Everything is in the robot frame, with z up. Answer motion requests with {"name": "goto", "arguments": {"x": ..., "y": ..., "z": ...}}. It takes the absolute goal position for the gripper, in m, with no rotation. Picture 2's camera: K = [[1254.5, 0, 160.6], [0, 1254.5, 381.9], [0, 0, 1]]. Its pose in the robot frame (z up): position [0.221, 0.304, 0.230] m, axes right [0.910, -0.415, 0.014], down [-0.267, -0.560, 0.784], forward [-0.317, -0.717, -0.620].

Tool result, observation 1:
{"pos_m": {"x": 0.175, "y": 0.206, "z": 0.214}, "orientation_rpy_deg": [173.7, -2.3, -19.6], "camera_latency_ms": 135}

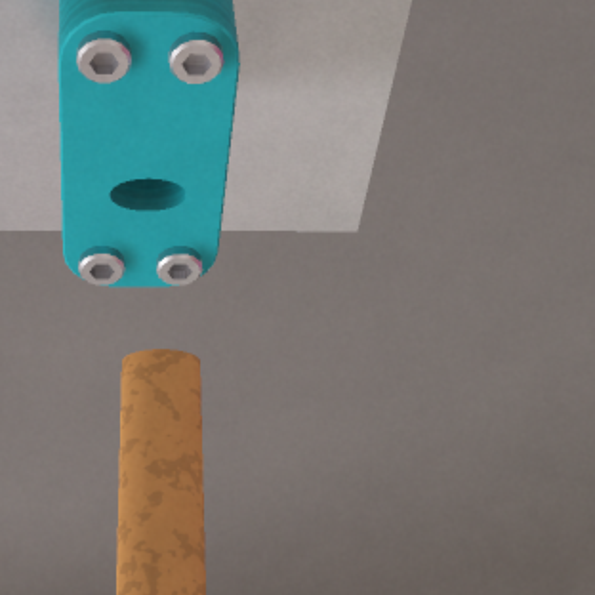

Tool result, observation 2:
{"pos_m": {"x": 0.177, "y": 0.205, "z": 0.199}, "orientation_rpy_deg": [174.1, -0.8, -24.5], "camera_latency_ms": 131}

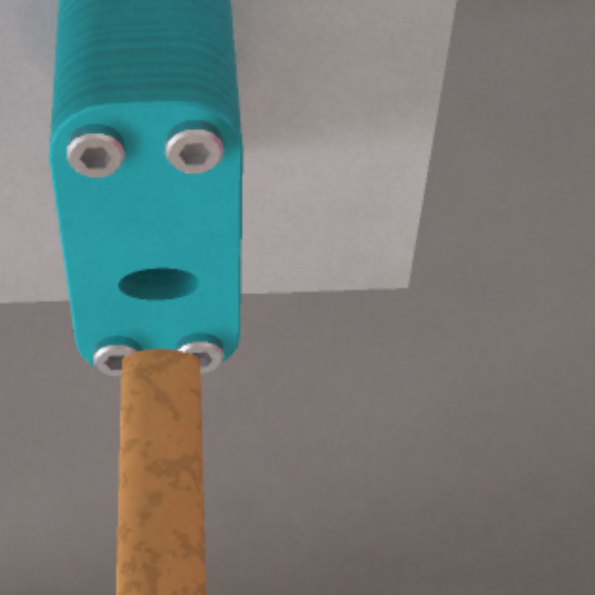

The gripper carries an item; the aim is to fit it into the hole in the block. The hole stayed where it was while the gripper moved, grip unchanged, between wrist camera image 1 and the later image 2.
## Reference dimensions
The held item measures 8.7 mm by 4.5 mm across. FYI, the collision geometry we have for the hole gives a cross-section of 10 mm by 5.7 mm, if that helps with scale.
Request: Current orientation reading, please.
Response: [174.1, -0.8, -24.5]
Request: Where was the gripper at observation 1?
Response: {"x": 0.175, "y": 0.206, "z": 0.214}
